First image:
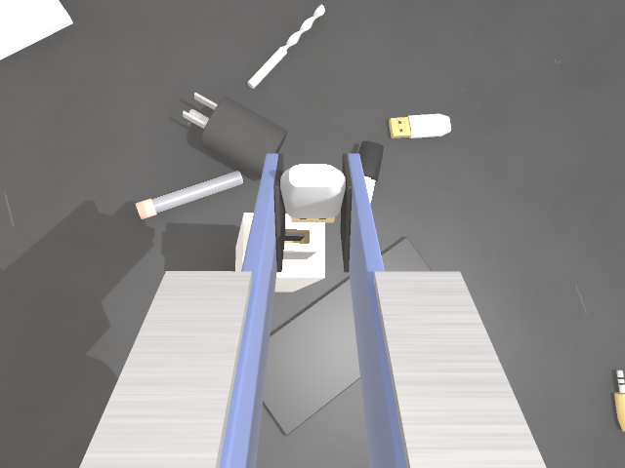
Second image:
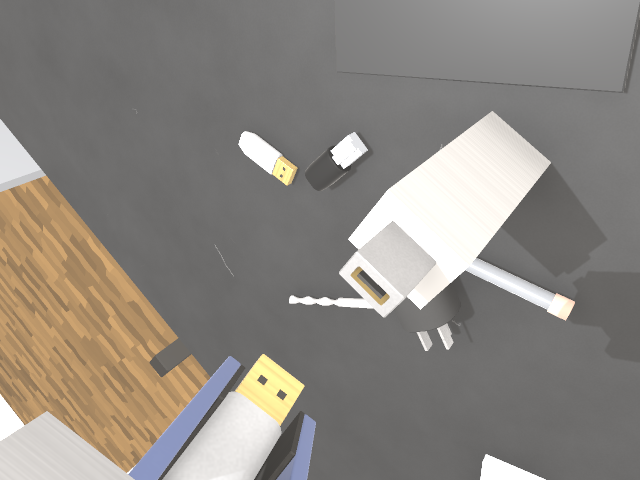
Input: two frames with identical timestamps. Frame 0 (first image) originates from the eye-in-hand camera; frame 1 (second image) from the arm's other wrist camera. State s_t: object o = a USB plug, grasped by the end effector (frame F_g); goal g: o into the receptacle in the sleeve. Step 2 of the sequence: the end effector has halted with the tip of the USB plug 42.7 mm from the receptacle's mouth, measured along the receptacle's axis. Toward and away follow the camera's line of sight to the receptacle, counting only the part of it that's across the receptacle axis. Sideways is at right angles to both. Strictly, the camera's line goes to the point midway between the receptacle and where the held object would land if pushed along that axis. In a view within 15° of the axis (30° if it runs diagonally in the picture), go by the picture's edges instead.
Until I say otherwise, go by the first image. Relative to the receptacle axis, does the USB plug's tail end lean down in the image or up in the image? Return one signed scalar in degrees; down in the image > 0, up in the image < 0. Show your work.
Tip at (312, 214)
30 mm back along its center line: (312, 187)
If it were straight, that would be at (335, 188)
The difference has a component of 0.6 px up in the image
At about 4.23 px/mm, that's 0.6 / 4.23 = 0.1 mm
Its tail end leans asin(0.1 / 30) = 0° that way
Answer: 0

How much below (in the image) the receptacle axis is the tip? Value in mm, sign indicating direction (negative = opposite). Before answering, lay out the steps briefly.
Tip at (312, 214), receptacle at (292, 236)
Gap along the axis ≈ 42.7 mm
Pushed straight in, it lands at (292, 238)
Its miss has a component of 2.4 px down in the image
Scale that way ≈ 2.71 px/mm
Offset = 2.4 / 2.71 = 0.9 mm
Answer: 0.9
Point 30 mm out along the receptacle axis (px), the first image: (305, 220)
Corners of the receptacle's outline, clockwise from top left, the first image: (275, 228), (309, 229), (309, 243), (274, 242)
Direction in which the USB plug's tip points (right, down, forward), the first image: [0.00, 0.17, 0.98]
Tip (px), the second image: (280, 373)
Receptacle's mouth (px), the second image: (369, 285)
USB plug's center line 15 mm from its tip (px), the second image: (246, 424)
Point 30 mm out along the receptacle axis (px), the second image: (310, 344)
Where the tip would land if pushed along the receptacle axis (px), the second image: (371, 284)
